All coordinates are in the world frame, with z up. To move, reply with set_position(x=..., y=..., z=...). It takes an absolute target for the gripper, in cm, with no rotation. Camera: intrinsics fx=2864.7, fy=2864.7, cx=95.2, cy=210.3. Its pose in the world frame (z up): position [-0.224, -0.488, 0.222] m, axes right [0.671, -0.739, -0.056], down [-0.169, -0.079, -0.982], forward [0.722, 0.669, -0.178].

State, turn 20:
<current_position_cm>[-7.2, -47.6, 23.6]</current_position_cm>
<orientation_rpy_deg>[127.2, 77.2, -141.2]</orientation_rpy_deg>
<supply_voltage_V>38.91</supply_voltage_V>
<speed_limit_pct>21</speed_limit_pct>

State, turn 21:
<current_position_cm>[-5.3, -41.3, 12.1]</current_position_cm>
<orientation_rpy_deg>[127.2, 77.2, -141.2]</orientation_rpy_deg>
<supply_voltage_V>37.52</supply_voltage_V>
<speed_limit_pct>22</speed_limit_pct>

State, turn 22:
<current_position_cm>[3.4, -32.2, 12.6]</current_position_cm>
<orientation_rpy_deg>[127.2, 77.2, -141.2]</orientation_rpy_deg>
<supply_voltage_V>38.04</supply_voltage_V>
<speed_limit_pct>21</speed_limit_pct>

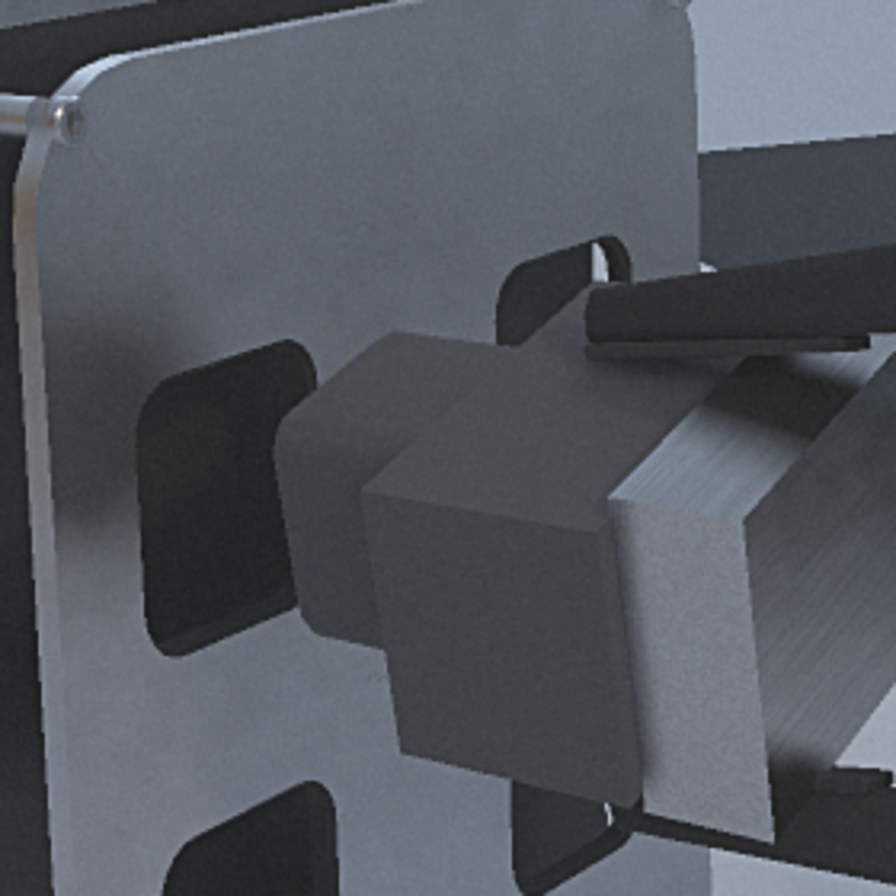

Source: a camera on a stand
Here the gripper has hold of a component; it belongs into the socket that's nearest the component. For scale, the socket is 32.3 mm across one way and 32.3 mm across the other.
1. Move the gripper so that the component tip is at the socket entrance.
set_position(x=3.3, y=-30.5, z=12.2)

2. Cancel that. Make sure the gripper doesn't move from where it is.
set_position(x=3.4, y=-32.2, z=12.6)

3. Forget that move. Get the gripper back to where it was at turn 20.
set_position(x=-7.2, y=-47.6, z=23.6)
